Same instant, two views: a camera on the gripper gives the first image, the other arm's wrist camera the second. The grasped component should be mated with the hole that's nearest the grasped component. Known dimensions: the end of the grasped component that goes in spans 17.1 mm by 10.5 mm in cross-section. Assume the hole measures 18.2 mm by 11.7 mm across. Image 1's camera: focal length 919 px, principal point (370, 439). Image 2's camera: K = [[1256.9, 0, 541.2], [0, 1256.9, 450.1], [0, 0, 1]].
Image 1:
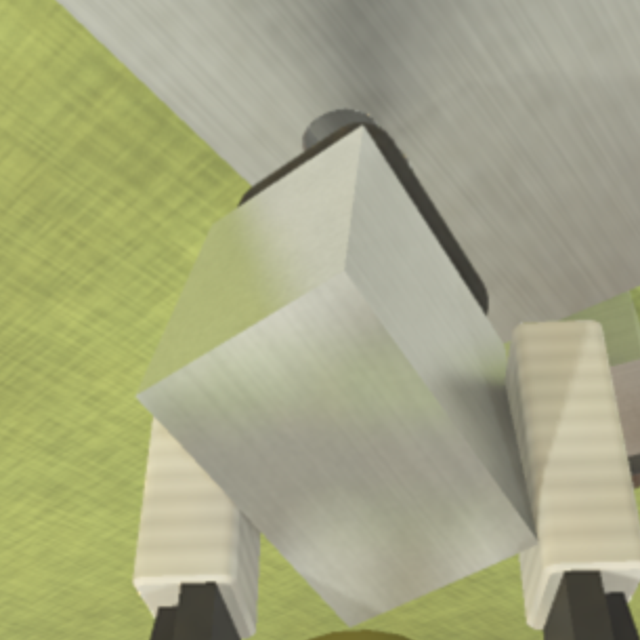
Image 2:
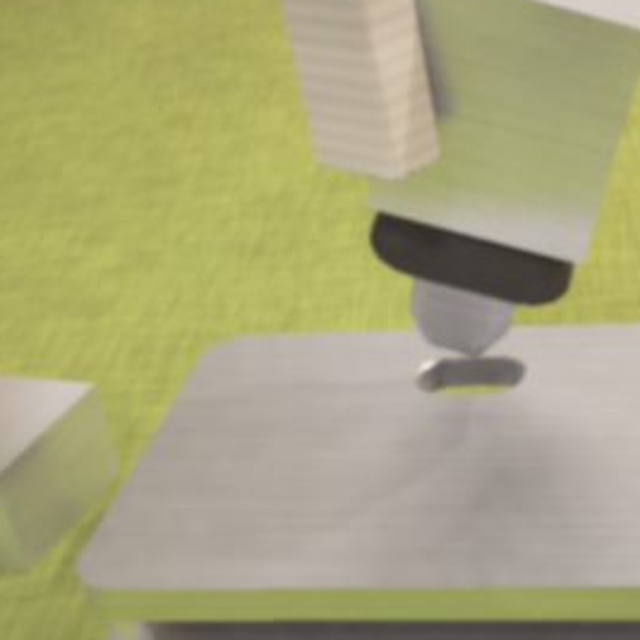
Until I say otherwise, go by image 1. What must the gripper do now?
Tilt the grasped component's rear end 21.0° to the far side, pivoting on its tip. Turn it 2.3° counterclockwise, as seen from its rear end. Move the grasped component 1.9 mm left and 0.5 mm to the near side. Then push it straight in.

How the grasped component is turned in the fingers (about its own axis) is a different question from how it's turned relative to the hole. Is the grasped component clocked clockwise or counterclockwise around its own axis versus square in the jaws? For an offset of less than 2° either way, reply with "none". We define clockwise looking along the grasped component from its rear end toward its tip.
counterclockwise
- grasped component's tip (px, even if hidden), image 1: (370, 199)
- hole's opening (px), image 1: (358, 160)
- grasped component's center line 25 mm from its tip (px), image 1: (364, 271)
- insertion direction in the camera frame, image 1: [0.00, -0.83, 0.56]
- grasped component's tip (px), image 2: (454, 337)
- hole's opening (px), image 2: (470, 374)
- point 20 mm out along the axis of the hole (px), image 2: (456, 269)
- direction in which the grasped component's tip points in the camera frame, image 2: [-0.21, 0.67, 0.71]
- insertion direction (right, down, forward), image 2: [0.08, 0.82, 0.56]
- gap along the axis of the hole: 8.1 mm
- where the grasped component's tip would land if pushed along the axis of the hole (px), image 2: (460, 378)
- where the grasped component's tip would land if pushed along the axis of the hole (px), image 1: (371, 163)

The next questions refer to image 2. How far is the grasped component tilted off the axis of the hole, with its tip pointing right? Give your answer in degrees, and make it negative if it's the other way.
-15.2

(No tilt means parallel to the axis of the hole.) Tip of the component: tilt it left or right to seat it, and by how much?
Right by 15.2°
